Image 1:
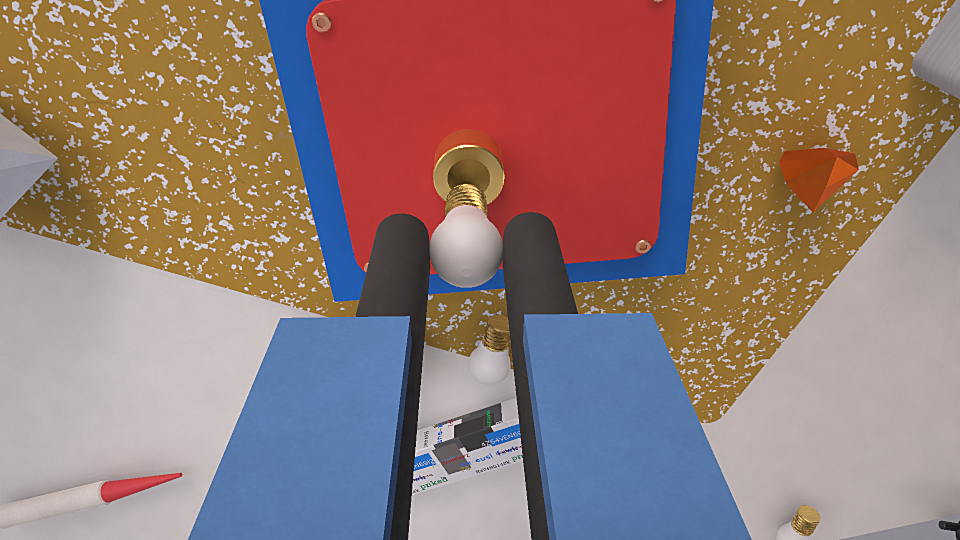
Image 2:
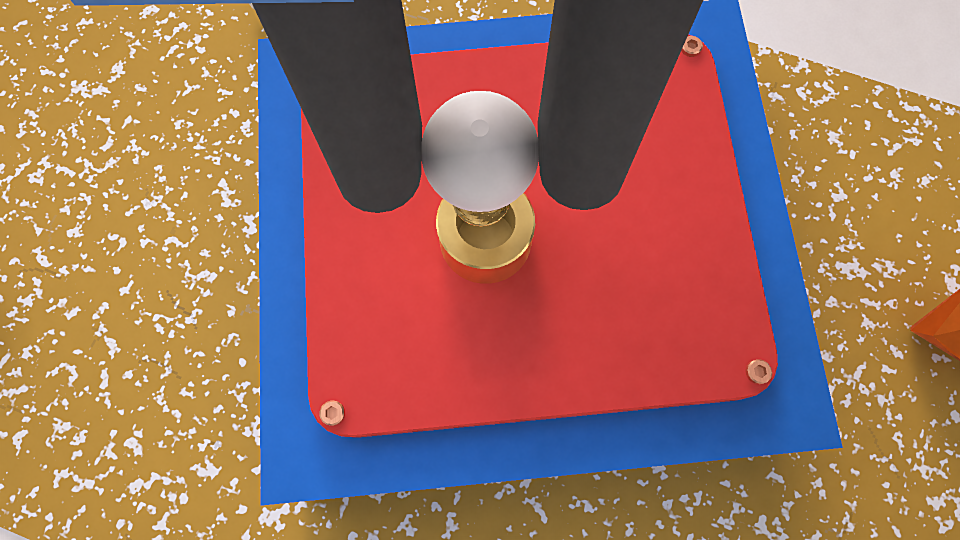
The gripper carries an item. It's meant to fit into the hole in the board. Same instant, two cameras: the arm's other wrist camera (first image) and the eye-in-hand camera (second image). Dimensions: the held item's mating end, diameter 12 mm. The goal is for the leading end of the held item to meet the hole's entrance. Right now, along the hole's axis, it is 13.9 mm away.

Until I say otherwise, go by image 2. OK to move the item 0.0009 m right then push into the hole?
Not yet. Tilt the item's tail end 3.9° farther from the camera, pivoting on its leading end. Then make that move, and push it straight in.
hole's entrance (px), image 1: [468, 178]
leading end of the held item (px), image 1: [466, 200]
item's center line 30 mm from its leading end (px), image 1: [466, 262]
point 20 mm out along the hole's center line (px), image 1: [469, 209]
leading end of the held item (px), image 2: [481, 198]
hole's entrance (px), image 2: [485, 220]
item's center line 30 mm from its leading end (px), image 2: [479, 139]
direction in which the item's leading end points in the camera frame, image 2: [0.01, 0.20, 0.98]
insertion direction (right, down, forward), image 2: [0.01, 0.27, 0.96]
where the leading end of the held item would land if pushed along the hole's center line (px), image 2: [481, 222]
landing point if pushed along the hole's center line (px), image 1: [465, 179]
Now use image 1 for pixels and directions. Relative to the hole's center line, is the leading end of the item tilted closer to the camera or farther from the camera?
closer
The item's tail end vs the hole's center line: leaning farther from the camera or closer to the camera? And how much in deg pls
farther, 3.9°
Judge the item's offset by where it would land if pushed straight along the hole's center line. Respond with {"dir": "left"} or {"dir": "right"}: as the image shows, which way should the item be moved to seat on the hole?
{"dir": "right"}
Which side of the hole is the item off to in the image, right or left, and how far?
Left, 0.9 mm
